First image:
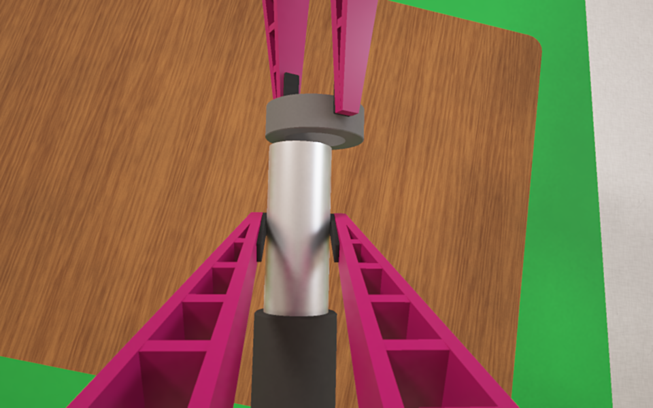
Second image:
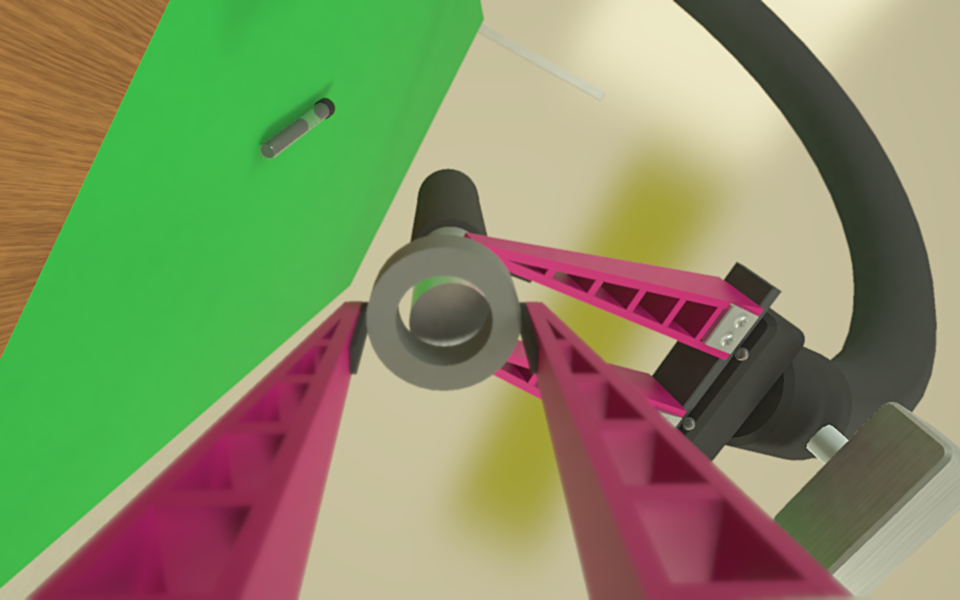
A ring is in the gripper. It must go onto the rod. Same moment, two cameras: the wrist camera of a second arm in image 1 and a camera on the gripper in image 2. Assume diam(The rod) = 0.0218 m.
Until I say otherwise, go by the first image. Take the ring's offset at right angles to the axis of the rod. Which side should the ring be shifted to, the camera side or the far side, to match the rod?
The camera side, 5.0 mm.
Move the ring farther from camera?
No
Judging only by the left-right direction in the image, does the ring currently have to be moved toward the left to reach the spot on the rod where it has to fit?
Yes
